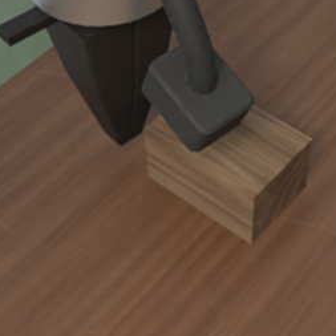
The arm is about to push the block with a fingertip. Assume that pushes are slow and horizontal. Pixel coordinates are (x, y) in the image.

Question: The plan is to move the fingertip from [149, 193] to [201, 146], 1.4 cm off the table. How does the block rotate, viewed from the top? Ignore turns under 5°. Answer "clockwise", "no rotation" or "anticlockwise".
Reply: clockwise
